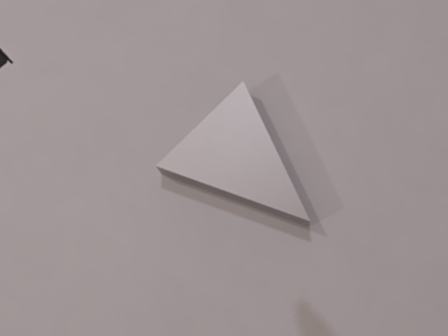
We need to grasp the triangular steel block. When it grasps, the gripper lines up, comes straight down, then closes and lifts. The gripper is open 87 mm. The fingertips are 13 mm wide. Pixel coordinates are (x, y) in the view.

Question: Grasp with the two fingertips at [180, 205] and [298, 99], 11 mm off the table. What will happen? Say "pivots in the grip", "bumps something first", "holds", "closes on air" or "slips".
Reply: holds
